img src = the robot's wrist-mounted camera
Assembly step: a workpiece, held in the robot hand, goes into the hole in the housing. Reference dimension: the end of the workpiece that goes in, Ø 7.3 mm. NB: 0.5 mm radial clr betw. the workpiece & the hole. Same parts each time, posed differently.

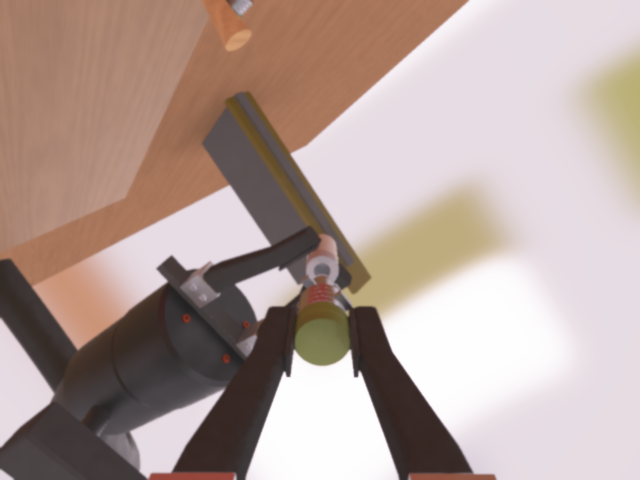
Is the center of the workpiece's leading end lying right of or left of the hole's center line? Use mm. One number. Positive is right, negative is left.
0.0
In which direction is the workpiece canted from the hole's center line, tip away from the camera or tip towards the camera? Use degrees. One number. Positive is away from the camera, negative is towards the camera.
0
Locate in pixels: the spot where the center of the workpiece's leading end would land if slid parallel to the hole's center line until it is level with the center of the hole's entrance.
(322, 271)
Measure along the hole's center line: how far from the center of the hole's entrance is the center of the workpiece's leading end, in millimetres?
11.7 mm

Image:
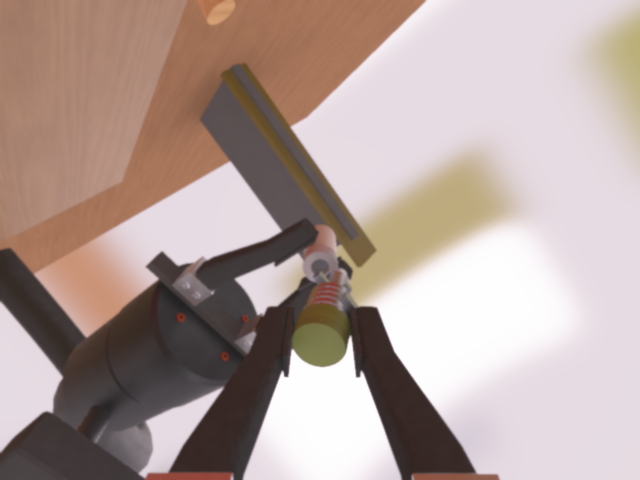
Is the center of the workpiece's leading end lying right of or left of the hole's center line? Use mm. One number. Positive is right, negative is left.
+8.6
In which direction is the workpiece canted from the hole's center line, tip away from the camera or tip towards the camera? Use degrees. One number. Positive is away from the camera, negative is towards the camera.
-1
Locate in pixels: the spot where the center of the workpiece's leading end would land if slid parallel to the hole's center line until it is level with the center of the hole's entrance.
(339, 274)
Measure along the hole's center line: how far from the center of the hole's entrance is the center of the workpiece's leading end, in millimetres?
0.8 mm

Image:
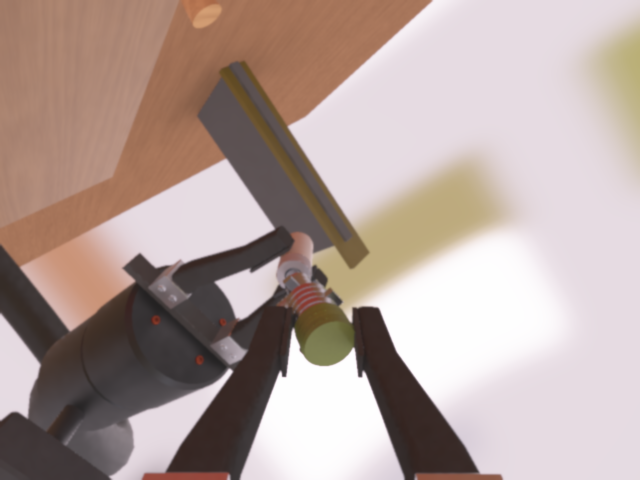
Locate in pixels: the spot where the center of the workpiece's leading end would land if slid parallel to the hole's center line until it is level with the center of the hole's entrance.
(293, 275)
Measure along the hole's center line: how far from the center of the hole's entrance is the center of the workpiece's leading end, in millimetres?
1.2 mm

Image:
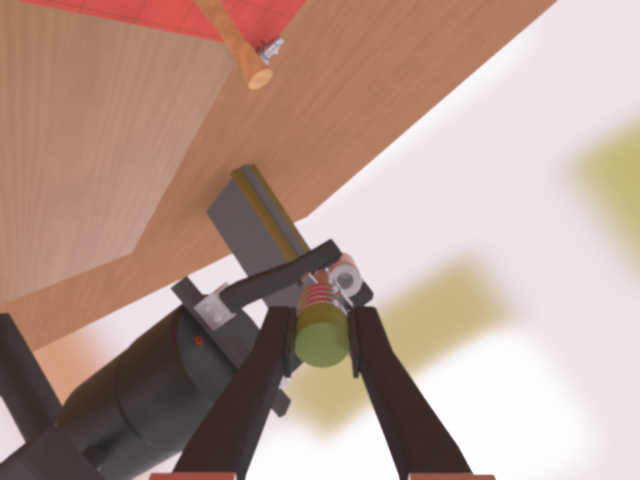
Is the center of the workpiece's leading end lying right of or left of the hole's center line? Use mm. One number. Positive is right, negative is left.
-10.8
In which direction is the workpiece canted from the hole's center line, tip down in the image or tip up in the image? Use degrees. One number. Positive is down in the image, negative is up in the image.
-14
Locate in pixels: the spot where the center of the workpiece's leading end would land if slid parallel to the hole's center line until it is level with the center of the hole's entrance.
(322, 273)
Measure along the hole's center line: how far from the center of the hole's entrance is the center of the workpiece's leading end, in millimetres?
Hard to tell when looking along the axis: roughly 0 to 13 mm. A look from the side would settle it.

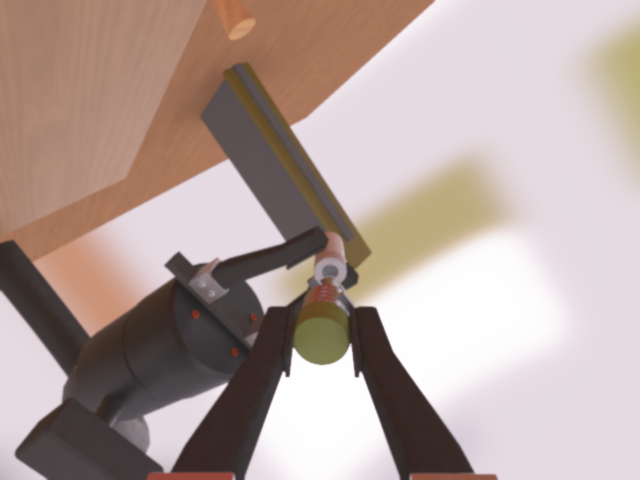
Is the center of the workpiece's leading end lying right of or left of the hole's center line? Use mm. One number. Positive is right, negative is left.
-0.2
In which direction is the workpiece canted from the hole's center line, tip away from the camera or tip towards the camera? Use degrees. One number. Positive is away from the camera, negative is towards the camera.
+6
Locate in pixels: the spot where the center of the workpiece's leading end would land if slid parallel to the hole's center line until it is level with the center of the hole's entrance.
(329, 269)
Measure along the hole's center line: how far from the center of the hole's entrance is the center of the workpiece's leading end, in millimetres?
13.4 mm

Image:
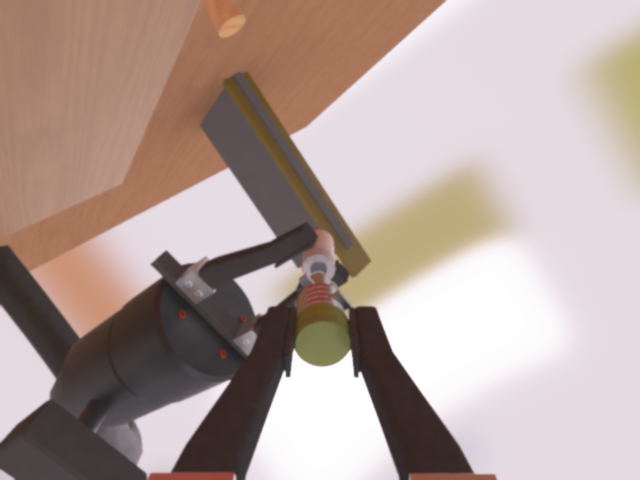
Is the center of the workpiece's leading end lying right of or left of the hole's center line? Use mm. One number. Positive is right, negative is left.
0.0
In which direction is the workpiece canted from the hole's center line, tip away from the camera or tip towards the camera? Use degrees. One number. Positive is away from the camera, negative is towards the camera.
0
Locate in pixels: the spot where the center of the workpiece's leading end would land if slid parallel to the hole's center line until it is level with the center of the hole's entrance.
(318, 269)
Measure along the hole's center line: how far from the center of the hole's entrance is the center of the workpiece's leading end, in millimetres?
9.0 mm

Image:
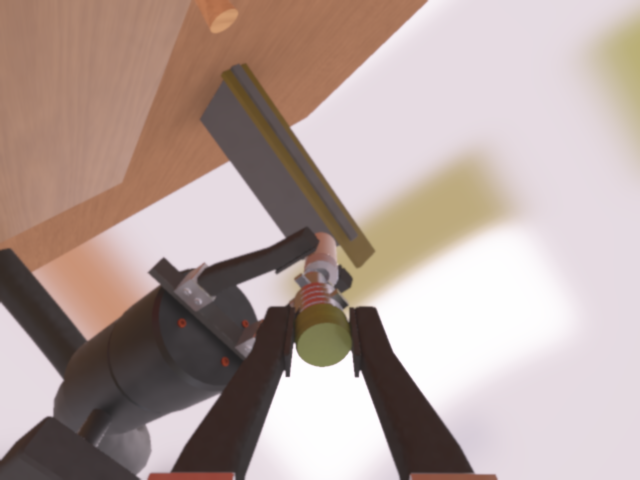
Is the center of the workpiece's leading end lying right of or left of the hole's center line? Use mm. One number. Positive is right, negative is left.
-4.2
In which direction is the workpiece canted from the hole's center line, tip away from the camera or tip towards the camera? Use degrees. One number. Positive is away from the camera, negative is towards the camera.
0
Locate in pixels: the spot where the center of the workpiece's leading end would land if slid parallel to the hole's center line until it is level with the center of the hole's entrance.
(311, 274)
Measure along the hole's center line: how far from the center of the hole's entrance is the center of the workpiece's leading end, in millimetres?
1.1 mm

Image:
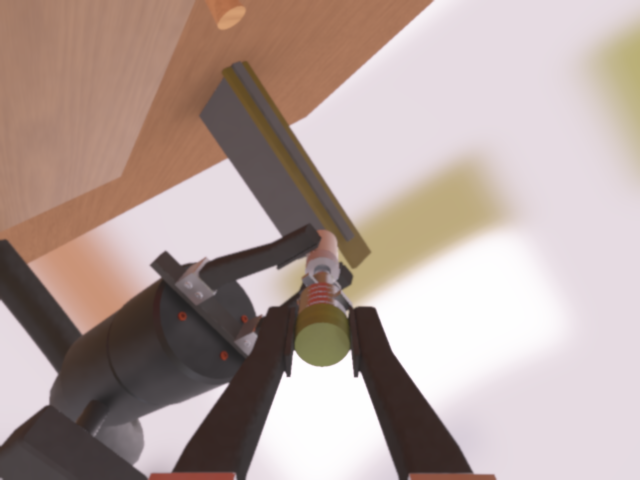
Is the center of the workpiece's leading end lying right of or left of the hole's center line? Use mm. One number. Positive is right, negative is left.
0.0
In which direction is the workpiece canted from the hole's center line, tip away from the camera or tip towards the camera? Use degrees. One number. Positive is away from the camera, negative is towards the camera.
0
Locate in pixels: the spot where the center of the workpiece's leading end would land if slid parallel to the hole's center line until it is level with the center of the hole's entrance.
(322, 272)
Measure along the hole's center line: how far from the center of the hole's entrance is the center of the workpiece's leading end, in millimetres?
3.7 mm
